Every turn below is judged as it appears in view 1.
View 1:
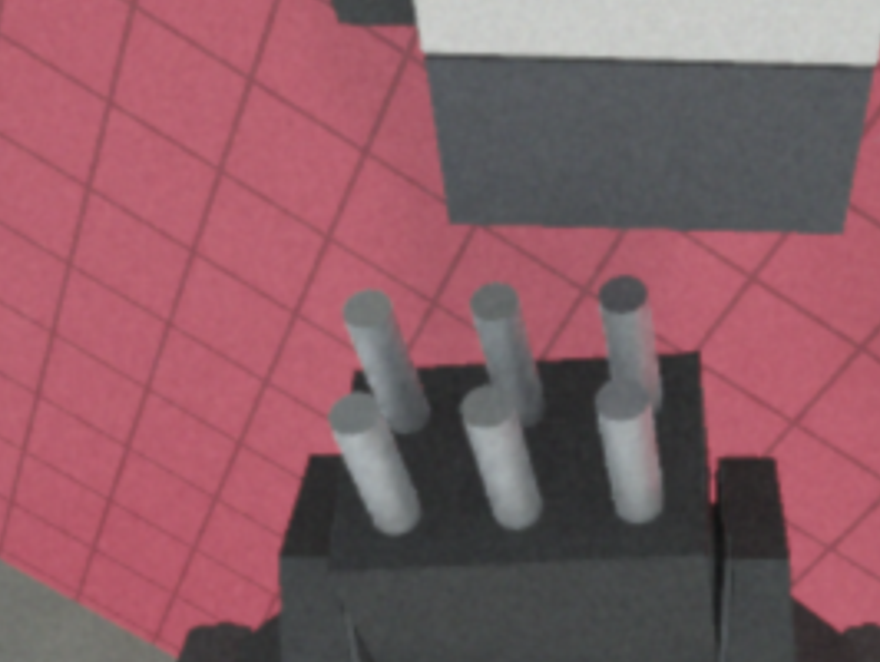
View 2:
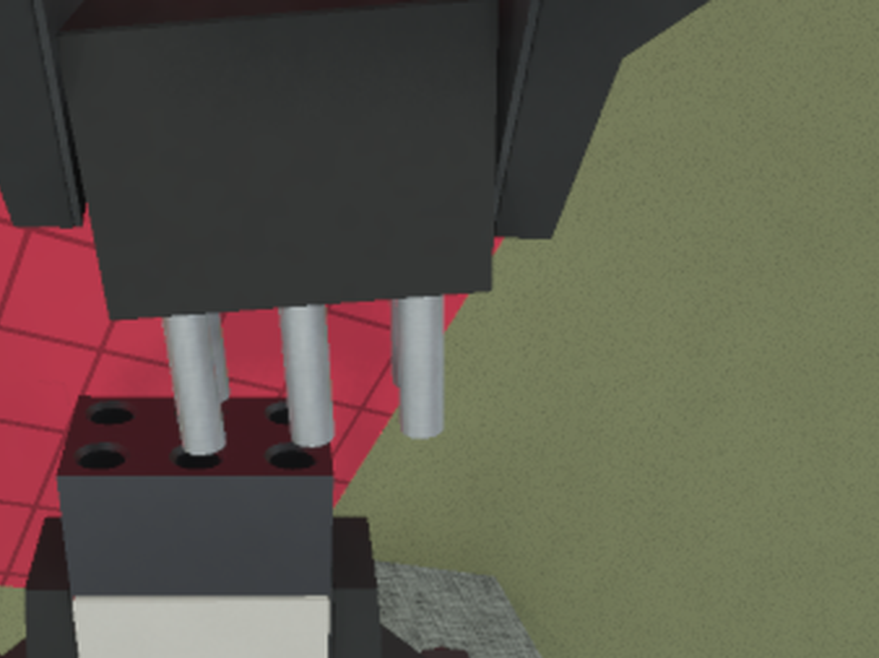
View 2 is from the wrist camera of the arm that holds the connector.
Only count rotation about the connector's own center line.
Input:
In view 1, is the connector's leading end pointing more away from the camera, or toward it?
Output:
Toward
